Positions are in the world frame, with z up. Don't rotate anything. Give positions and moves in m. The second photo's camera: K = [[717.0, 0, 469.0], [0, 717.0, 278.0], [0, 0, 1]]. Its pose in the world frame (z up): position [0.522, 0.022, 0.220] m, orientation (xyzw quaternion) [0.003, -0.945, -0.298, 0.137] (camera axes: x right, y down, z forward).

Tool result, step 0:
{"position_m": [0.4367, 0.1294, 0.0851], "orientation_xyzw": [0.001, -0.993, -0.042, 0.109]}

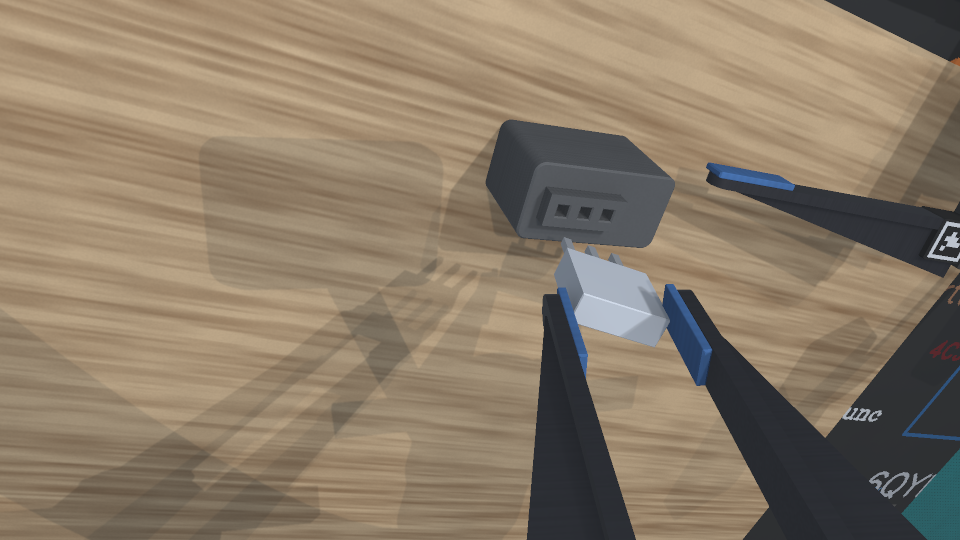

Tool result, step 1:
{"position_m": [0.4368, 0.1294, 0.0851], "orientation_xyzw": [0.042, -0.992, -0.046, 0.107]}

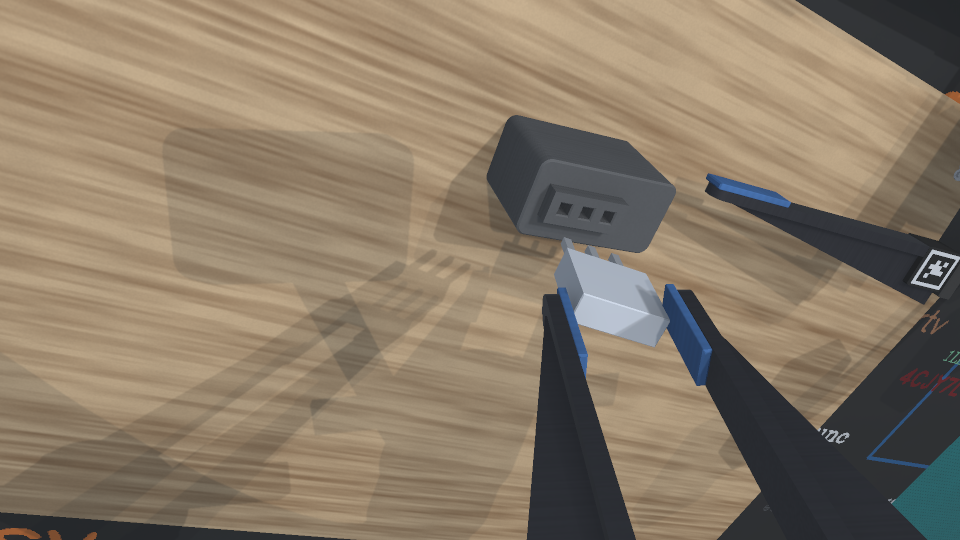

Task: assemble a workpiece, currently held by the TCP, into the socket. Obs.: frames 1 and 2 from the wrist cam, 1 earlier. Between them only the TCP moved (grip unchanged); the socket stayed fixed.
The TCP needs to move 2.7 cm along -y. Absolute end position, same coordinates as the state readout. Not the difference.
[0.4368, 0.1024, 0.0851]

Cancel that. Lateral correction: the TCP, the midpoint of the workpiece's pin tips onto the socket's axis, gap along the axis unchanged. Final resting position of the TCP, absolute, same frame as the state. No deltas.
[0.4331, 0.1248, 0.0851]
